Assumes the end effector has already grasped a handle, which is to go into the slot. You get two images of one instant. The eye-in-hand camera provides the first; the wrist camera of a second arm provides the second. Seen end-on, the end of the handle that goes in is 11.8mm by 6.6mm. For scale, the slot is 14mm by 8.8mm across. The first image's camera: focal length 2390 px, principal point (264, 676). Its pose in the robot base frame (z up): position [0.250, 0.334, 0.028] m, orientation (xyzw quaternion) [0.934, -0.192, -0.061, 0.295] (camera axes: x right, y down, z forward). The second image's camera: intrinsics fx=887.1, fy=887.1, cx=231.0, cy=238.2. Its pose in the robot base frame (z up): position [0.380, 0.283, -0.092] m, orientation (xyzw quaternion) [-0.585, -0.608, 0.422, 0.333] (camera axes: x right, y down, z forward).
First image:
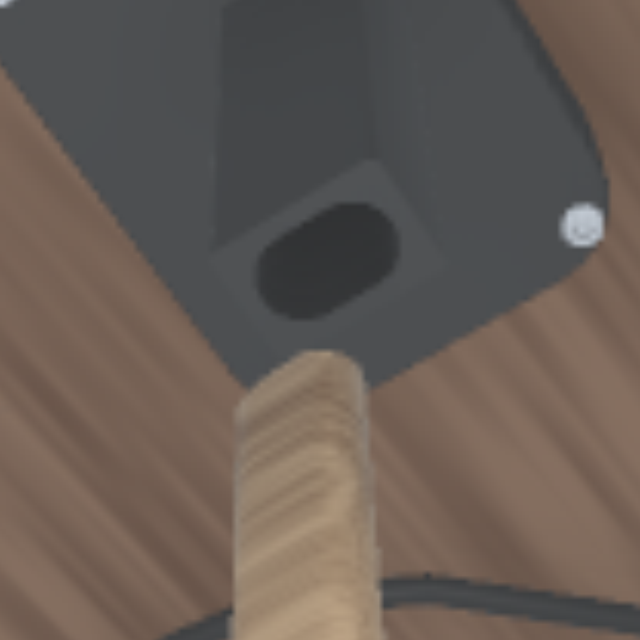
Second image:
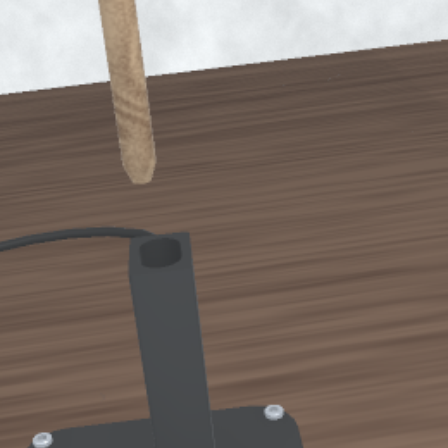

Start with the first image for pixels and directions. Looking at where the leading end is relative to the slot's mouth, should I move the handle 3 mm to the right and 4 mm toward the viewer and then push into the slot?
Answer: Yes. It's already straight, so go ahead.
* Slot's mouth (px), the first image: (327, 262)
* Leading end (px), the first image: (300, 379)
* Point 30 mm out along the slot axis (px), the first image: (335, 423)
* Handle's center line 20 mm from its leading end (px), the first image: (303, 499)
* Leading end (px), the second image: (141, 177)
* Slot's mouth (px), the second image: (160, 252)
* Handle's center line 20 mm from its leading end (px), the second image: (128, 81)
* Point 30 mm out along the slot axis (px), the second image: (140, 112)
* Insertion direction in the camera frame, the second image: [0.09, 0.90, 0.42]
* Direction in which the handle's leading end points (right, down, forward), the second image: [0.09, 0.90, 0.42]
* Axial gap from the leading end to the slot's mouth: 15 mm
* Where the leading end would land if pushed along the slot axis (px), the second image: (151, 244)
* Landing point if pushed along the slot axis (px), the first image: (297, 301)

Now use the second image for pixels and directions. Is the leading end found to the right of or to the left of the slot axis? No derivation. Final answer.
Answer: Left

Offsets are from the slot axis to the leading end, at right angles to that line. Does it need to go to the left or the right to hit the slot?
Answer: right
